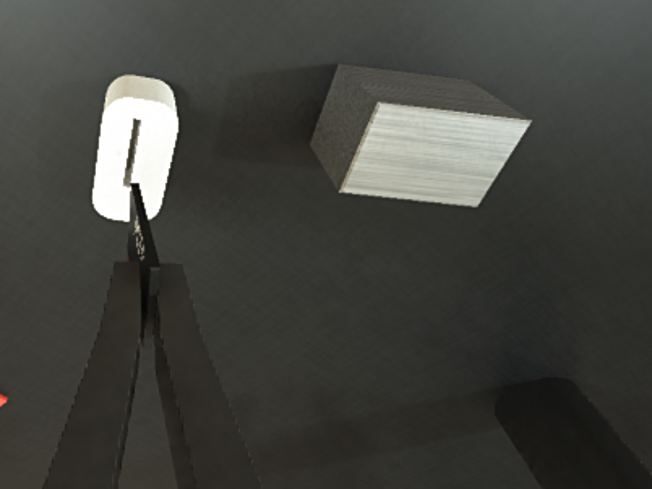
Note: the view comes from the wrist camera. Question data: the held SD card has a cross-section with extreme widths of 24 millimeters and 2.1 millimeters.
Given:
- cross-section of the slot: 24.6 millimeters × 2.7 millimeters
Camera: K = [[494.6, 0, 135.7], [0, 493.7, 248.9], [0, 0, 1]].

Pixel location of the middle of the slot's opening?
(131, 154)
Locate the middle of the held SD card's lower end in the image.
(132, 223)
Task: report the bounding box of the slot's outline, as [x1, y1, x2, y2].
[122, 118, 142, 187]
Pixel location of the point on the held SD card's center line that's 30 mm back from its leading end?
(149, 305)
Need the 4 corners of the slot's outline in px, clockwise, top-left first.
(133, 118), (142, 119), (129, 187), (122, 186)
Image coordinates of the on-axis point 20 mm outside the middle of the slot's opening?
(130, 186)
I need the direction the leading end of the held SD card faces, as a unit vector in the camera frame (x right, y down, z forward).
[-0.13, -0.62, 0.77]
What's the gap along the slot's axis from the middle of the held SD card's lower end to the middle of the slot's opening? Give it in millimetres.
39.8 mm
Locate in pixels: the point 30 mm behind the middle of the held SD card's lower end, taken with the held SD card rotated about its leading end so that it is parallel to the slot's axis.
(130, 304)
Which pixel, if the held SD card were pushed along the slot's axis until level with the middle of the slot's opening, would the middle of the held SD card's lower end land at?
(134, 153)
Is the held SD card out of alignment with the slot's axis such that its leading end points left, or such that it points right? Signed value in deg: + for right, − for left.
-7.8
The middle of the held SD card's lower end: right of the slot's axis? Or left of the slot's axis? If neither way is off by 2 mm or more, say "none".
none
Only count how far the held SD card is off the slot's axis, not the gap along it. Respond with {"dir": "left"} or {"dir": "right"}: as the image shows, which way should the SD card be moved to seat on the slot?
{"dir": "left"}
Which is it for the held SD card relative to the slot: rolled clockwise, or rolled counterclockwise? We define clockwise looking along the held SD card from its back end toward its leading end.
counterclockwise
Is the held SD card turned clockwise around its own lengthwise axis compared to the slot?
no
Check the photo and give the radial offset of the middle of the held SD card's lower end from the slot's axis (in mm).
1.0 mm
